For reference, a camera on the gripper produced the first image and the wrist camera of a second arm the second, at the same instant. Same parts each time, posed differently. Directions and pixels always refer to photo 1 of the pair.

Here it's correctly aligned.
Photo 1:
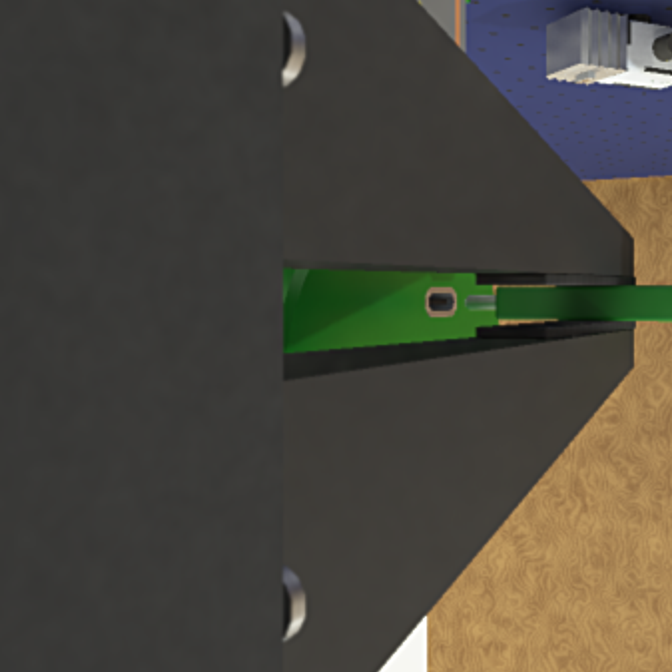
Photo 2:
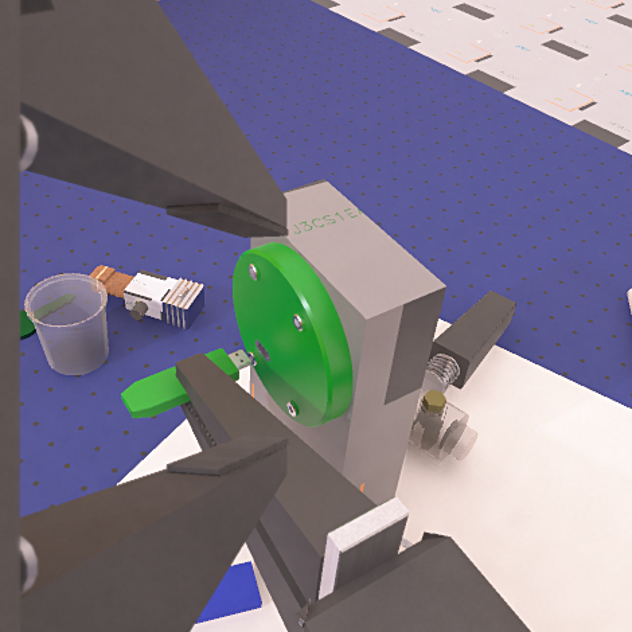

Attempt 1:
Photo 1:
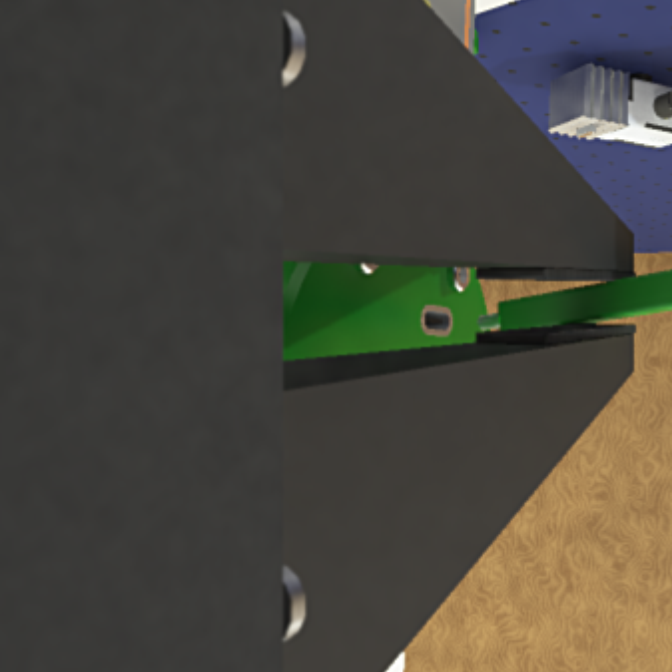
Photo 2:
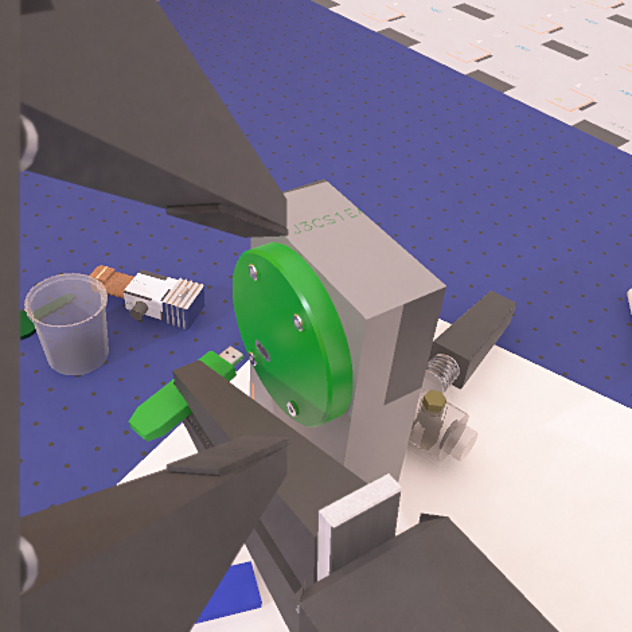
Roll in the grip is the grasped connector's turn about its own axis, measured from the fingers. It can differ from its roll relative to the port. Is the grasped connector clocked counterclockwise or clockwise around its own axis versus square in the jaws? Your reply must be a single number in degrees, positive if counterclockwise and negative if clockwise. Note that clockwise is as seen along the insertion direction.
1
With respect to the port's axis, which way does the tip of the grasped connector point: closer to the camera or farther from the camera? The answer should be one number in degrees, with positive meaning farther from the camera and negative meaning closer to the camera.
14
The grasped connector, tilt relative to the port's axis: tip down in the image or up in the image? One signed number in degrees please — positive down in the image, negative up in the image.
8
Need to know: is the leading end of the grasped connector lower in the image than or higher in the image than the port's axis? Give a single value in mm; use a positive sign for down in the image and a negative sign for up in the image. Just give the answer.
0.1
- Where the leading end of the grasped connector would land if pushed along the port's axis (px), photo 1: (448, 321)

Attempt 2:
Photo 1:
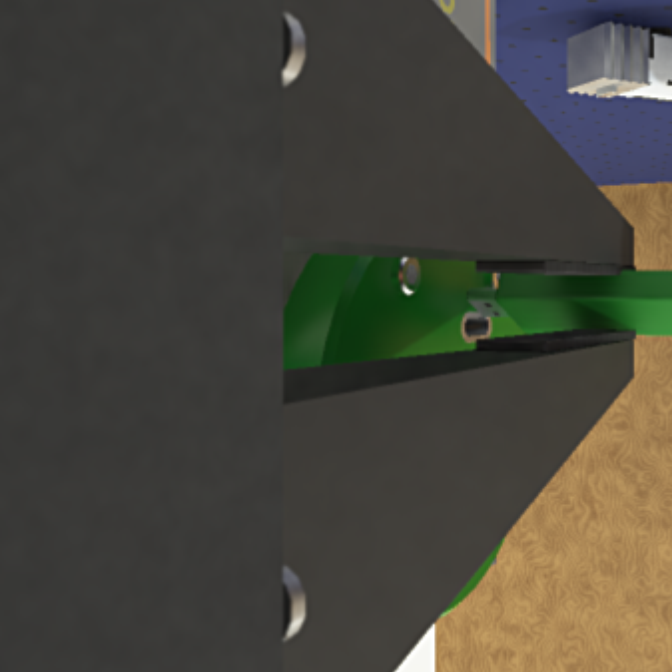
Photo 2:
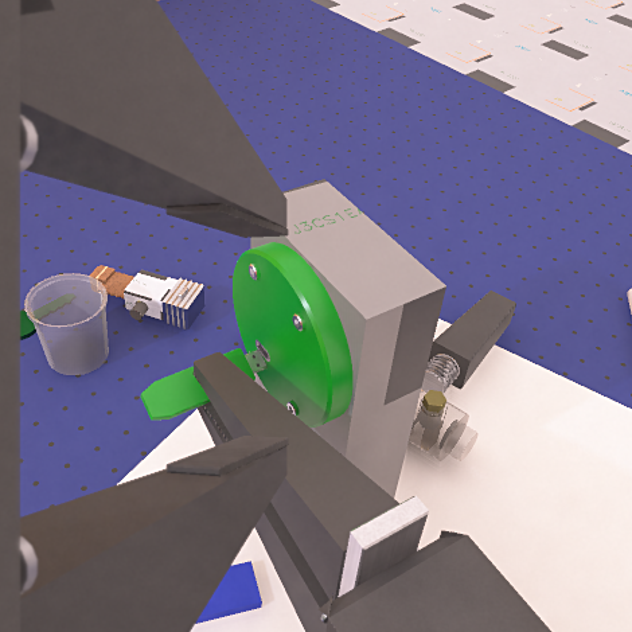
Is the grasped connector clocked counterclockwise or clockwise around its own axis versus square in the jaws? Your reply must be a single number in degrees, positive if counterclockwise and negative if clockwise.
-27
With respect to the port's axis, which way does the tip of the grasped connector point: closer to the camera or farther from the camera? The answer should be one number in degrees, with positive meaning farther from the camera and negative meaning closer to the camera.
0
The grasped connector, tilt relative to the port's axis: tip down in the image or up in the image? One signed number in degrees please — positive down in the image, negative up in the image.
0
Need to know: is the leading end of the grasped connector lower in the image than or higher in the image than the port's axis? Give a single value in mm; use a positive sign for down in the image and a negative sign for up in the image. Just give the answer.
-4.2
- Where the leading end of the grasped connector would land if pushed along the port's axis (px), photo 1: (475, 302)

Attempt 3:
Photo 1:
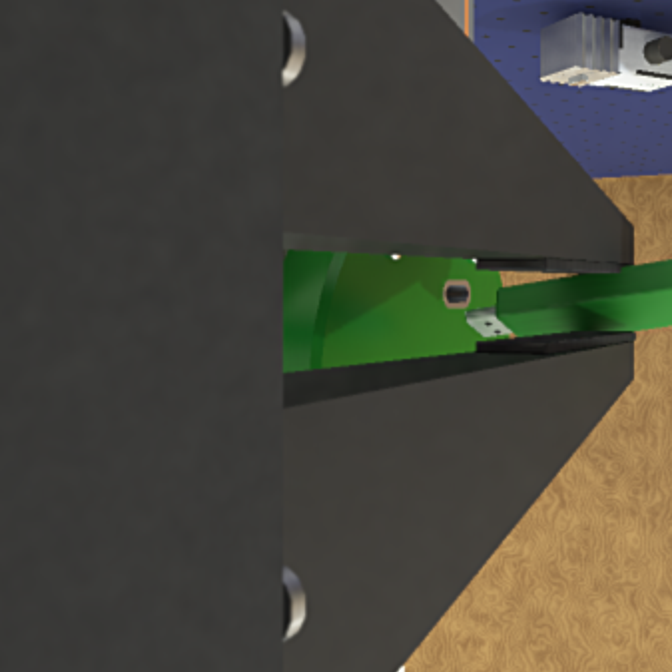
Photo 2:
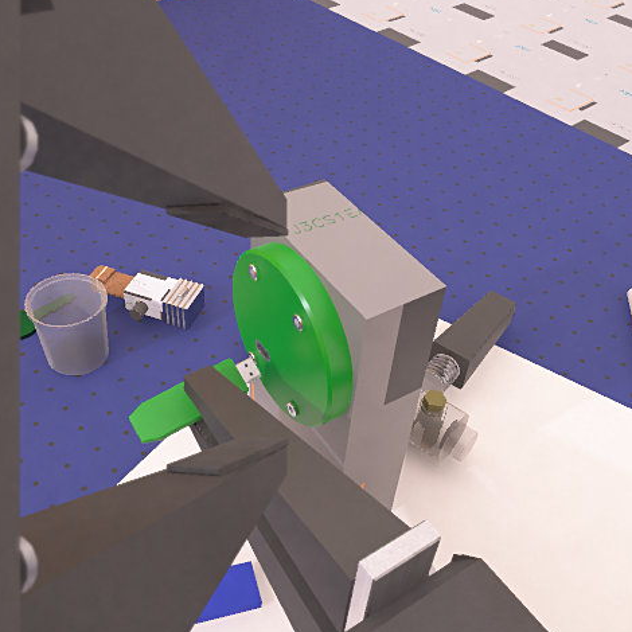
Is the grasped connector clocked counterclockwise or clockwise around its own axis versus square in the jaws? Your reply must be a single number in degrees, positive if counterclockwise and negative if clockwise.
-25
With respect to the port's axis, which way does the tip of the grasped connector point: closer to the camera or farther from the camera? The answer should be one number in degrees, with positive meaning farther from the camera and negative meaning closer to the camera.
0
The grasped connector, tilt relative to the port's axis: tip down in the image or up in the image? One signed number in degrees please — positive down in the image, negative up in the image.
9
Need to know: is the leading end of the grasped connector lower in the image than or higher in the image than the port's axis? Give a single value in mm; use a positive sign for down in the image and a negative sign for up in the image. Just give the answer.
5.3
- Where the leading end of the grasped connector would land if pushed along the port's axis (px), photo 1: (430, 323)

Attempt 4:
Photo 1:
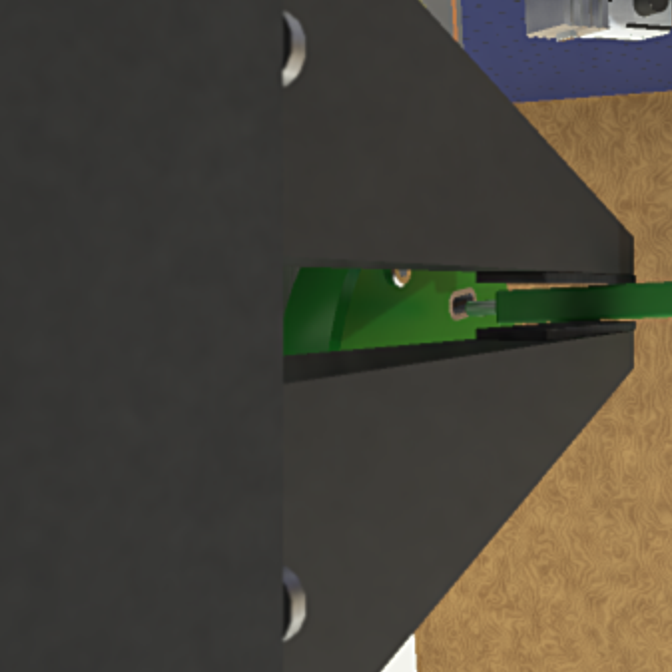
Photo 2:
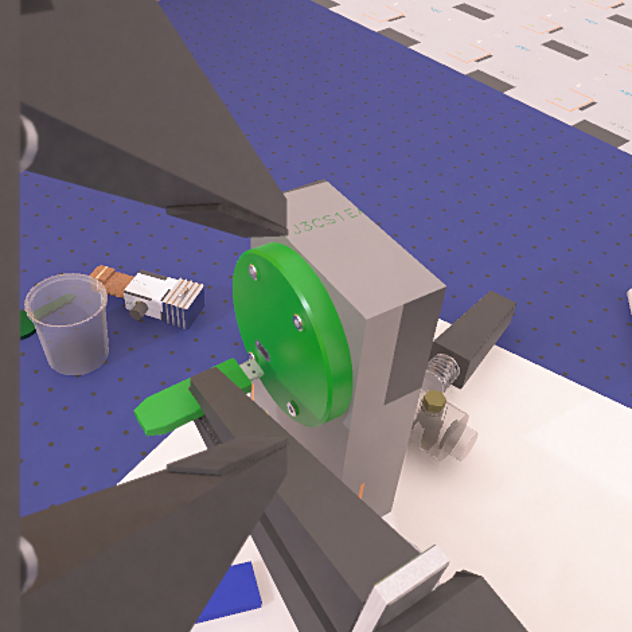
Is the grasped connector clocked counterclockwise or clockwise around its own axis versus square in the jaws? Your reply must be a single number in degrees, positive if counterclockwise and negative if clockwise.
0
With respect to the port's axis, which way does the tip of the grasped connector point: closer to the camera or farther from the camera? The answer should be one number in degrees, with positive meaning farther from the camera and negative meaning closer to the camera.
2
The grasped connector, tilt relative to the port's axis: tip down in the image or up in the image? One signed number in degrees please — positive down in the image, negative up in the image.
2
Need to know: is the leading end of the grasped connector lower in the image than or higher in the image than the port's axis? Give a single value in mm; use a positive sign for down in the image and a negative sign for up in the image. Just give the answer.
0.9
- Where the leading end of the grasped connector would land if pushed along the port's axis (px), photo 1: (446, 308)
